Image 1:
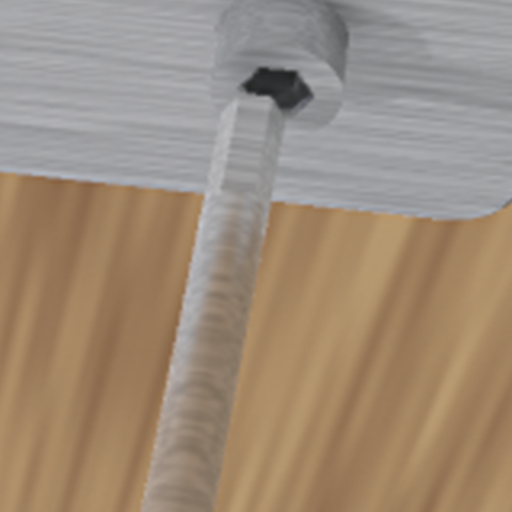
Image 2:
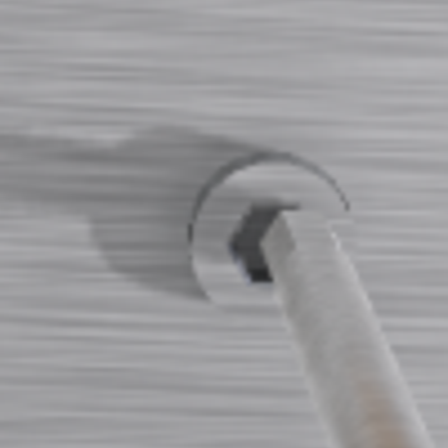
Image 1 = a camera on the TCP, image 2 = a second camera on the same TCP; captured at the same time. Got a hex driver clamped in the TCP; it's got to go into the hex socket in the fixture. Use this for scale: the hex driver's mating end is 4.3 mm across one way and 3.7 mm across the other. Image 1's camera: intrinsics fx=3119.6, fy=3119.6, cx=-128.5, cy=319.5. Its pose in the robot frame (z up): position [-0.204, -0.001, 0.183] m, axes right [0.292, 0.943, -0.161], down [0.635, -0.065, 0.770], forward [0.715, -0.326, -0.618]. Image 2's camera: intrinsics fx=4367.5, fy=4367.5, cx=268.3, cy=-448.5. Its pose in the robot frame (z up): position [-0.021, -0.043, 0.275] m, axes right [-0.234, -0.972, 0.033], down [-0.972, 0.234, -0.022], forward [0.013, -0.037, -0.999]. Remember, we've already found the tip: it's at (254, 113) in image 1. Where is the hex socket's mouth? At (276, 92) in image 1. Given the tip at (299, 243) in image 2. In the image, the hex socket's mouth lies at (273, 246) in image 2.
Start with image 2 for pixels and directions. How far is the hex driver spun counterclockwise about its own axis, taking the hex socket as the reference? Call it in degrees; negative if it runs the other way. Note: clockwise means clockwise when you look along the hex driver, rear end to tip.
0
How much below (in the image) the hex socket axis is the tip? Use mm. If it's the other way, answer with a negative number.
-0.4
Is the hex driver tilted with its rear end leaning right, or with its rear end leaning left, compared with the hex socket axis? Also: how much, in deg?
3° right
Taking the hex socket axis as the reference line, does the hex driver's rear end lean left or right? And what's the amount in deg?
3° right
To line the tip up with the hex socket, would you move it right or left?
left
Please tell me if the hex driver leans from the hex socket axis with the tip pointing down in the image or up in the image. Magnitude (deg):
5° up
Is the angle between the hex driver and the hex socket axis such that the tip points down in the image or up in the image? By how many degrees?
5° up
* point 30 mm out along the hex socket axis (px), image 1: (236, 445)
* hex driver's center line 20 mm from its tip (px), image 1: (213, 324)
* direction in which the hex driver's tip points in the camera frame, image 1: [0.21, -0.71, 0.67]
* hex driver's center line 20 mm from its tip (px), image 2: (334, 330)
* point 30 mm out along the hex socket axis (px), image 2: (295, 332)
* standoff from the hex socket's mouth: 1.7 mm
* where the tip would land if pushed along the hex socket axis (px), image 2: (298, 239)
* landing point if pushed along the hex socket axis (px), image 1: (256, 94)
